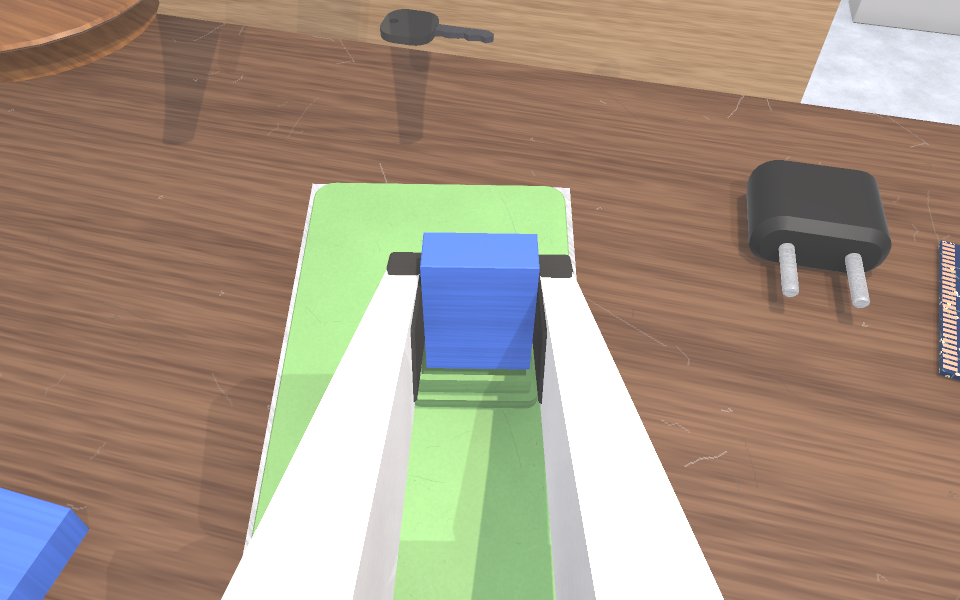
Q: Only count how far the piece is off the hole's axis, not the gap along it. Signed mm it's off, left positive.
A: -1.0 mm

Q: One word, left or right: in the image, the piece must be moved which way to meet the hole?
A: left

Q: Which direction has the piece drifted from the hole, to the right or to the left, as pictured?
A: It has drifted to the right.

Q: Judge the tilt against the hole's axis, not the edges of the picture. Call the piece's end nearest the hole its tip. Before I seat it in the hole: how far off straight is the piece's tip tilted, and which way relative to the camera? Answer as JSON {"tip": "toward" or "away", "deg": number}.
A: {"tip": "toward", "deg": 10}

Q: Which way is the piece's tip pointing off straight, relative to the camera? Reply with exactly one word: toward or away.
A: toward

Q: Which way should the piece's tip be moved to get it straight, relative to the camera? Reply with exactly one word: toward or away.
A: away
